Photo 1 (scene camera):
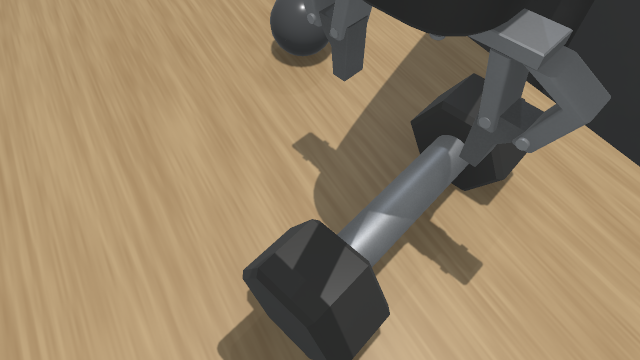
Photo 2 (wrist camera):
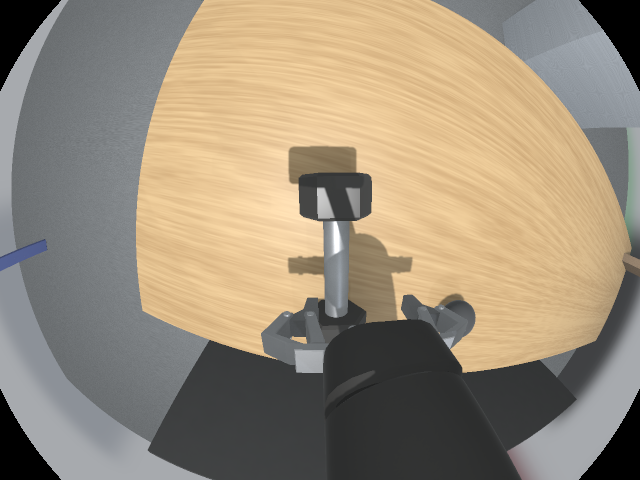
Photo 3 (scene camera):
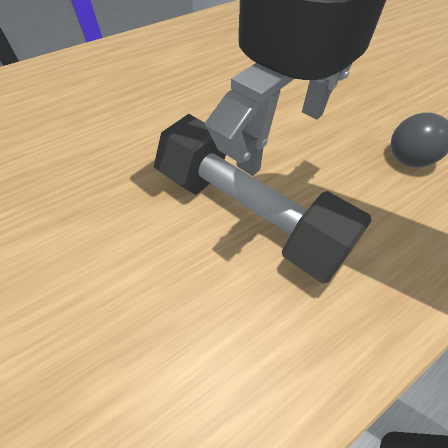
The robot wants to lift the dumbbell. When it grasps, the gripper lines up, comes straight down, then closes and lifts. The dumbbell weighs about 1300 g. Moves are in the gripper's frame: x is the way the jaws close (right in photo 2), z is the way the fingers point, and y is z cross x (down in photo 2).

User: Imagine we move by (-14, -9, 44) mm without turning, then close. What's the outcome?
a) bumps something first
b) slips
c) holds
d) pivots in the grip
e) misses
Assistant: b

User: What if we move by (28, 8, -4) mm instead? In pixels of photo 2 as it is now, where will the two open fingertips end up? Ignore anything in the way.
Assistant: (354, 316) and (431, 310)

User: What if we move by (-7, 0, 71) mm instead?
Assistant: (311, 270) and (373, 269)

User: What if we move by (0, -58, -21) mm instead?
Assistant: (318, 238) and (424, 239)

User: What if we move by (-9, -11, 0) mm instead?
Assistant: (305, 292) and (393, 291)

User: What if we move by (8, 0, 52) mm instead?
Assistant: (326, 277) and (391, 276)

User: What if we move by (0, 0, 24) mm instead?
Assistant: (318, 290) and (393, 288)

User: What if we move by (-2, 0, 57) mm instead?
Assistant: (316, 275) and (381, 274)

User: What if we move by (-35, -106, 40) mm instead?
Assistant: (276, 164) and (356, 164)
